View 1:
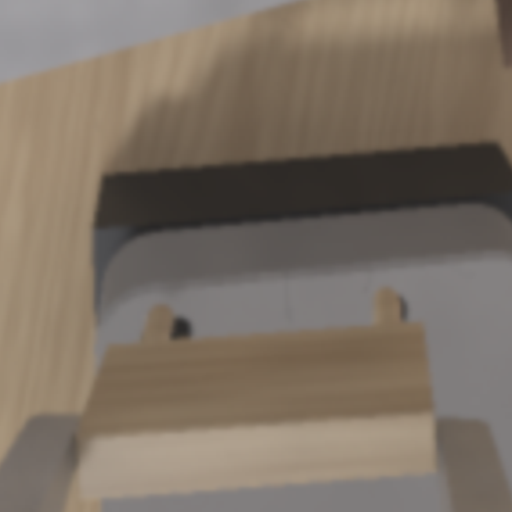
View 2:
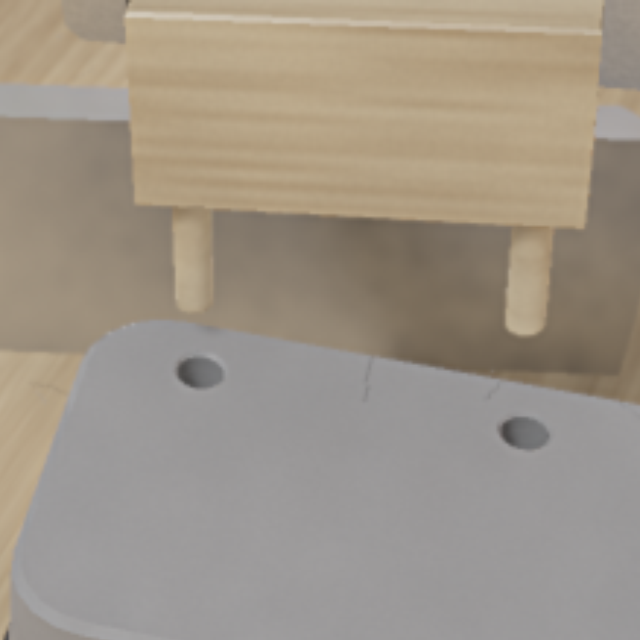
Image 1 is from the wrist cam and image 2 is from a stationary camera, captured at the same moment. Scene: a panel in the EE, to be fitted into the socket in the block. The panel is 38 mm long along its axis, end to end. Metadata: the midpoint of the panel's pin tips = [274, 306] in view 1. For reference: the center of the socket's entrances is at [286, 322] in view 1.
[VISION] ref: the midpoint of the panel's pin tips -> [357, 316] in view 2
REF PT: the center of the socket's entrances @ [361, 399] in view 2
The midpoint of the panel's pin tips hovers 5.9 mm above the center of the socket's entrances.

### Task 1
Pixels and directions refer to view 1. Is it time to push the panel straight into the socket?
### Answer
Not yet. Swing the panel's rear end 6° right and 3° away from the camera, pivoting on its leading end. Roll it 2° clockwise, as seen from its rear end. Move the panel 2 mm right and 6 mm away from the camera. Then push it straight in.
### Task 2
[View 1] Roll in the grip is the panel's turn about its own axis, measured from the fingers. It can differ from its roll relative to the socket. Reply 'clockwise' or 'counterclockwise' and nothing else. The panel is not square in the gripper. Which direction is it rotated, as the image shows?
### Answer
counterclockwise
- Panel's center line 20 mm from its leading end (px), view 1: [265, 376]
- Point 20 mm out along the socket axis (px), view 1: [296, 397]
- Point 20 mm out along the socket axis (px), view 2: [386, 254]
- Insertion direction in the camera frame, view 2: [0.00, 0.64, 0.77]
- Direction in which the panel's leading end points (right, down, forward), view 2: [0.10, 0.70, 0.71]
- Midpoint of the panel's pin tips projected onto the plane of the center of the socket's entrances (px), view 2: [350, 358]
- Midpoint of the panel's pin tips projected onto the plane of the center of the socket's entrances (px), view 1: [271, 286]
